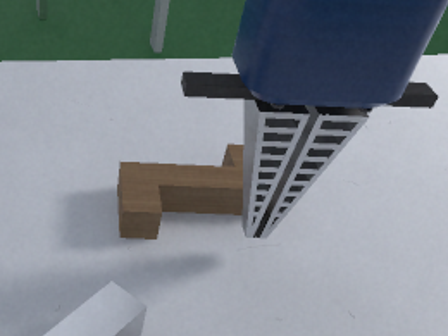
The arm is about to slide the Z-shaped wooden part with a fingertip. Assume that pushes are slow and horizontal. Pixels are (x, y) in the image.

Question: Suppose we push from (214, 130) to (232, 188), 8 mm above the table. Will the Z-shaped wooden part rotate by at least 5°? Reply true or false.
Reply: true
